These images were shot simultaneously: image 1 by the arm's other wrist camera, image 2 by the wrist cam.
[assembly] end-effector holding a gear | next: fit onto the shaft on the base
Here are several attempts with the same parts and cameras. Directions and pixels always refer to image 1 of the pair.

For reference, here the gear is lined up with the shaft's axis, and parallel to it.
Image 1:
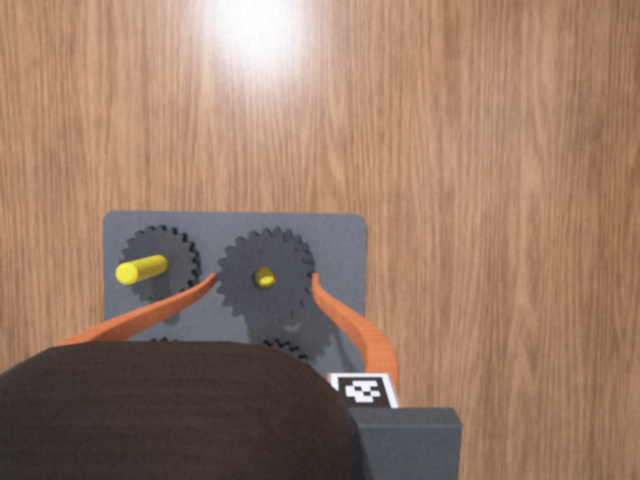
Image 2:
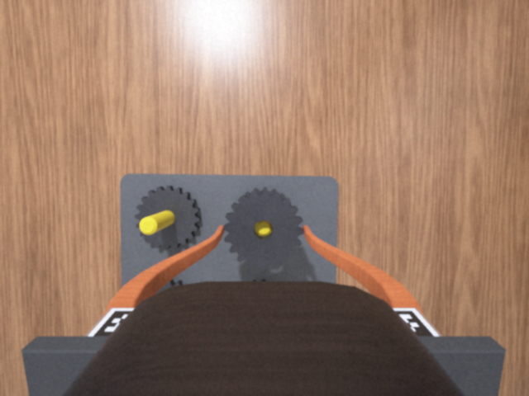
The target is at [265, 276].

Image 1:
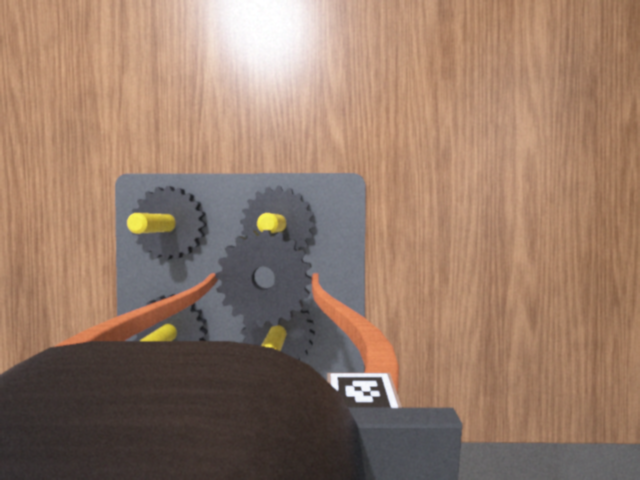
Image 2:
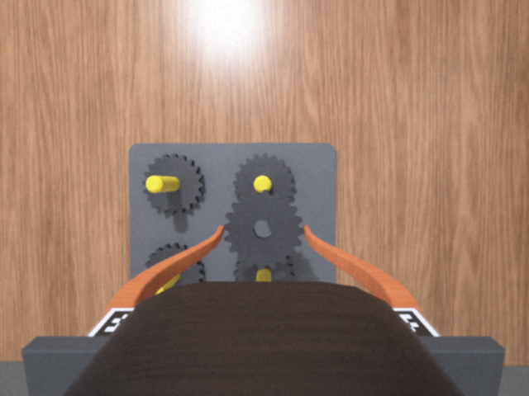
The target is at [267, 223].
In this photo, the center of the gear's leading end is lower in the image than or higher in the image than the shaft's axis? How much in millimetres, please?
31 mm lower
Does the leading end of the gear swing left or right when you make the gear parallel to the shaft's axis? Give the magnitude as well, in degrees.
2° left
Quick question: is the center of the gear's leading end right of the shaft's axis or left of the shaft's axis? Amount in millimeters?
1 mm right
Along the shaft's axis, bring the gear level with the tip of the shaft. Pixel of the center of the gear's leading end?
[269, 273]
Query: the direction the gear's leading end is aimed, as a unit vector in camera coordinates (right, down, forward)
[0.07, -0.01, 1.00]

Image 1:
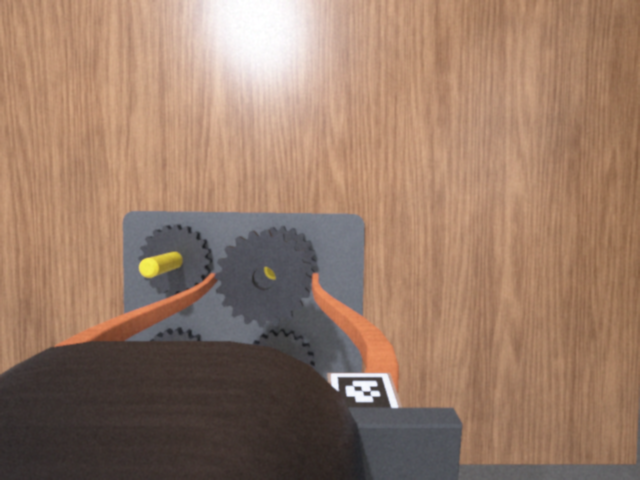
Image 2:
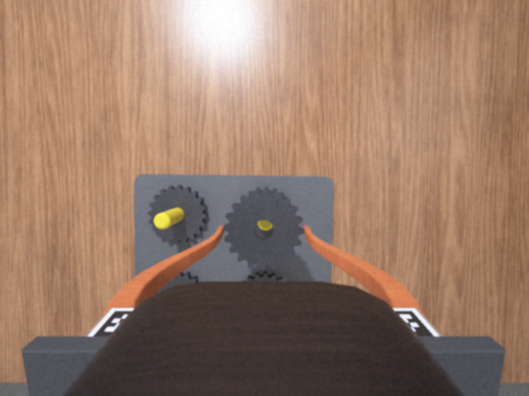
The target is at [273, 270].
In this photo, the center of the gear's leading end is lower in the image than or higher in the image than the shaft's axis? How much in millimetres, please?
0 mm
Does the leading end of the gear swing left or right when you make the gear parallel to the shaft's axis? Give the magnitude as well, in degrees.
1° right
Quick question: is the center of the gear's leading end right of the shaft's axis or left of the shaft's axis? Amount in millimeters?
2 mm left
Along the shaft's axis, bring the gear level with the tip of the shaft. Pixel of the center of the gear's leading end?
[271, 270]
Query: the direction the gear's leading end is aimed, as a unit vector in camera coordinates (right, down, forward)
[-0.02, -0.02, 1.00]

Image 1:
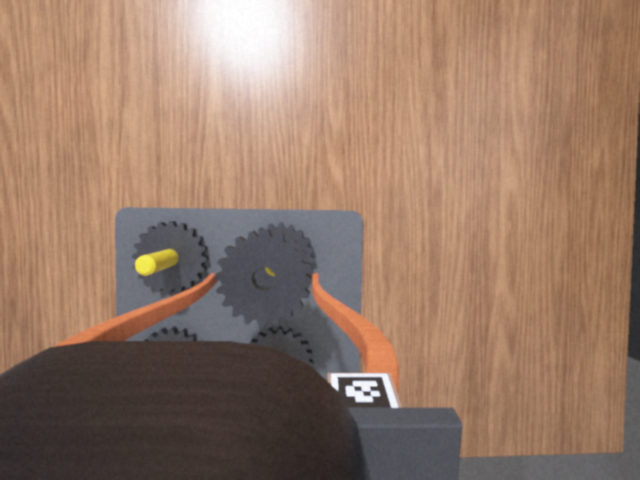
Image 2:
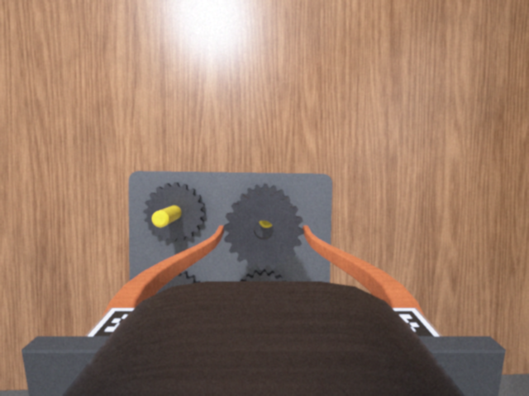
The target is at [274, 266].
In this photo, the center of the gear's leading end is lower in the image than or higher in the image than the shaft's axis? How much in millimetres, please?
3 mm lower
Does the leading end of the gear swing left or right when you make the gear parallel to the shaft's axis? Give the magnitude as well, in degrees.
3° left
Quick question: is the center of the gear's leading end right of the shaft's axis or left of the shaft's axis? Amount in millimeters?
3 mm left
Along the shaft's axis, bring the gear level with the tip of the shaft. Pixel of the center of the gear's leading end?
[269, 270]
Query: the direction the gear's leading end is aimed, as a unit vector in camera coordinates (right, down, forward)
[0.00, -0.05, 1.00]

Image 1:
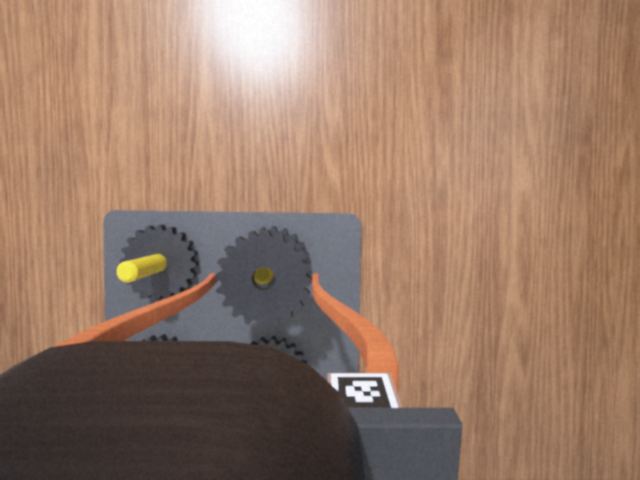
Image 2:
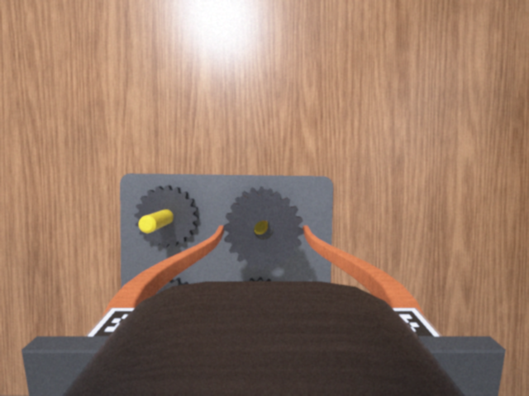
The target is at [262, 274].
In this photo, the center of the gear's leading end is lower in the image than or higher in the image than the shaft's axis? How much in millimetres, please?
0 mm
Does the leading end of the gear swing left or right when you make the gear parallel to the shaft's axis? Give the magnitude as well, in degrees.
0°
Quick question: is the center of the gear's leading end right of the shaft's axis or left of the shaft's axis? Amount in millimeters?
3 mm right
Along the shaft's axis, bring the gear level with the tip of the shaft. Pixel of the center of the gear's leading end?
[267, 274]
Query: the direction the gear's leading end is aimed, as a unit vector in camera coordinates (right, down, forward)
[0.00, -0.05, 1.00]
